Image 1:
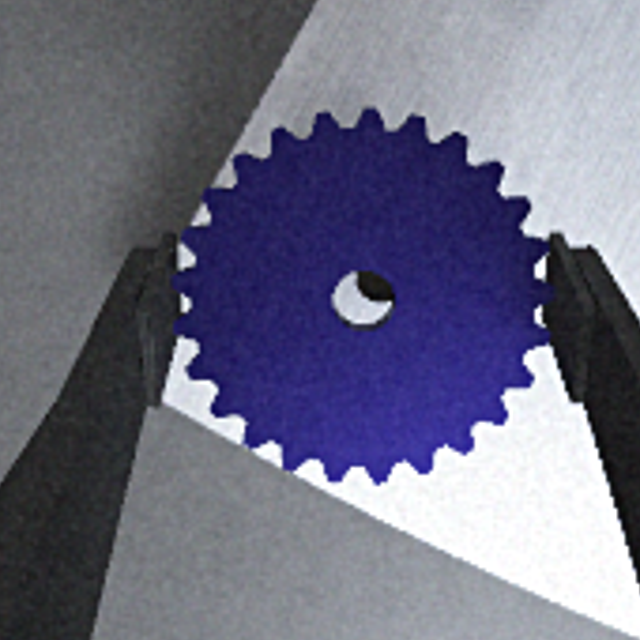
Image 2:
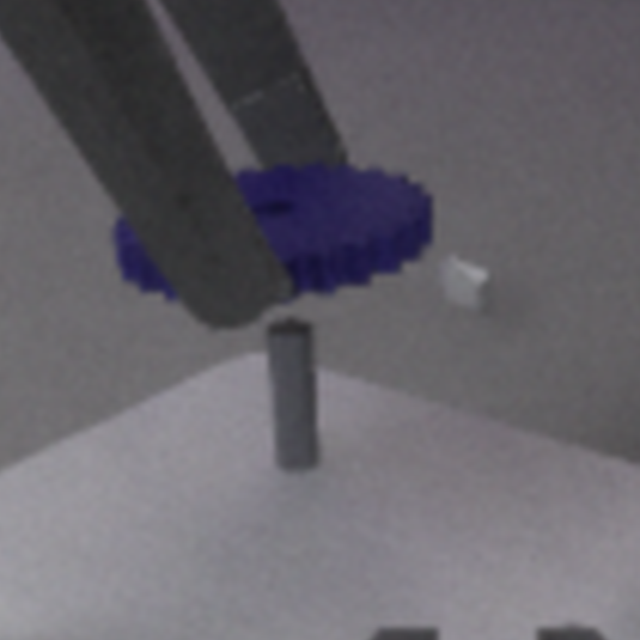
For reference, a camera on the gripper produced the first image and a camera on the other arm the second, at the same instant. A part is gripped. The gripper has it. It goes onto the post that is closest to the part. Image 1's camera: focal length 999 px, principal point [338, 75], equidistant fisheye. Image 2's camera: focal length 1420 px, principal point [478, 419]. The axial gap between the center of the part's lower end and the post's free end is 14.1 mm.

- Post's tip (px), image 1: [381, 277]
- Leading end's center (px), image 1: [362, 294]
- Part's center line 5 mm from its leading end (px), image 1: [363, 299]
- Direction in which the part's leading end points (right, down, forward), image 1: [-0.01, 0.08, 1.00]
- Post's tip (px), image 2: [289, 327]
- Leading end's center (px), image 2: [277, 247]
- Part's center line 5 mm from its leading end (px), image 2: [274, 220]
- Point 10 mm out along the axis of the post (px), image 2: [285, 275]
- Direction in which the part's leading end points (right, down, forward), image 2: [0.06, 0.89, 0.45]
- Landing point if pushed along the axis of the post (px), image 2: [282, 319]
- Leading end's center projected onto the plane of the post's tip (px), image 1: [360, 288]
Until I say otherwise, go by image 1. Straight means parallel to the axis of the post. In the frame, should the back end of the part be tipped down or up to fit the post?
up
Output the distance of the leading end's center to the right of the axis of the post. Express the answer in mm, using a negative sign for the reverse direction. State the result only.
-3.4
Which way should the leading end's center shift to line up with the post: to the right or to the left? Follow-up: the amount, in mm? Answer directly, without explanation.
Right, 3.4 mm
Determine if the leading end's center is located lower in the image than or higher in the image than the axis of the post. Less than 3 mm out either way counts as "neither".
neither
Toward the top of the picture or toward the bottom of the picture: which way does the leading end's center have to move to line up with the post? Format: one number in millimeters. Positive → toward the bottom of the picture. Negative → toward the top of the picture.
-1.9
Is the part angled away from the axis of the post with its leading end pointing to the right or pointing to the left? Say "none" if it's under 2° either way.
none
